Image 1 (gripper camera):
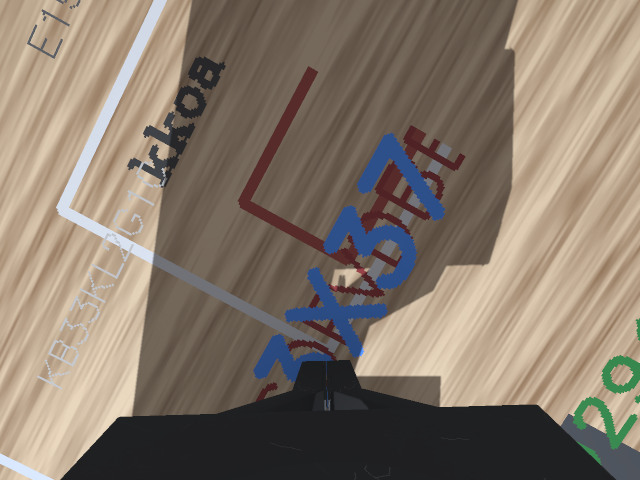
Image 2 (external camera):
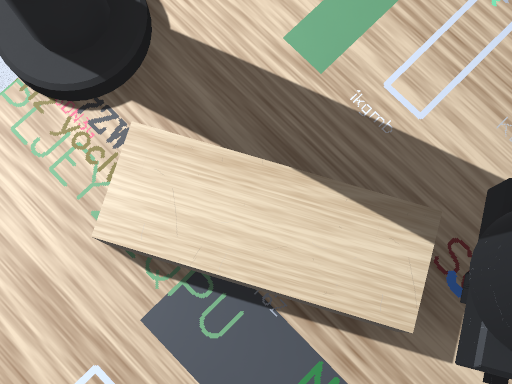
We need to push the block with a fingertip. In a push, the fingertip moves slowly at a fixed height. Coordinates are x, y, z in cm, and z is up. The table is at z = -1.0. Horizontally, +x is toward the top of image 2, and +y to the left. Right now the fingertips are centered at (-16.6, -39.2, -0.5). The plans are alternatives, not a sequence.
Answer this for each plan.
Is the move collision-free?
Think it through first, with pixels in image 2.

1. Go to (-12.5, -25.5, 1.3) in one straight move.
Path of the gripper's tip: (474, 290) to (224, 211)
Height above the table: 0.5 cm to 2.3 cm
After 2.8 cm, a finger hits the block at (436, 231).
Answer: No.

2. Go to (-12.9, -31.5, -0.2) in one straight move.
Path of the gripper's tip: (474, 290) to (332, 222)
Height above the table: 0.5 cm to 0.8 cm
After 2.7 cm, a finger hits the block at (440, 217).
Answer: No.
